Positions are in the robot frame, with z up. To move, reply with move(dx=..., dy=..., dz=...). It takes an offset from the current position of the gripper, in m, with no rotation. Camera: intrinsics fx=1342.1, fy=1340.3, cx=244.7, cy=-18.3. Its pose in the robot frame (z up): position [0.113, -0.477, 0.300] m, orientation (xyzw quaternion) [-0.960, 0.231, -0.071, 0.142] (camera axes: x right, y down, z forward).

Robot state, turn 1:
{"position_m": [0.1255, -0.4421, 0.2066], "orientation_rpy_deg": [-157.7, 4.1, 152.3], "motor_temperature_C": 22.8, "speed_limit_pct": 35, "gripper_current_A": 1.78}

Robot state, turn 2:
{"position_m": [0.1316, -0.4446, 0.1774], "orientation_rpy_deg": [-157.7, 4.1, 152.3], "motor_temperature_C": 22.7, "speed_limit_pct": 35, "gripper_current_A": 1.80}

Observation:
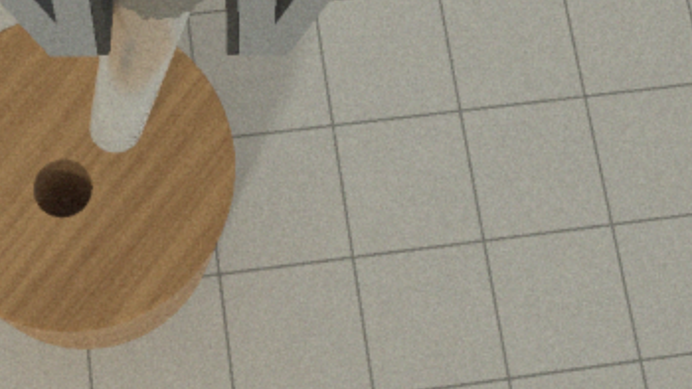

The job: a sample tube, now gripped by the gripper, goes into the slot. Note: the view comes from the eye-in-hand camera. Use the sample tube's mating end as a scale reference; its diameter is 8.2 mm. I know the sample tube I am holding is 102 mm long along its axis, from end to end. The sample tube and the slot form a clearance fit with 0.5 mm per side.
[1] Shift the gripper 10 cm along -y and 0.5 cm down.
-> move(dx=0.0000, dy=-0.1000, dz=-0.0050)
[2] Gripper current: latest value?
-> 1.80 A
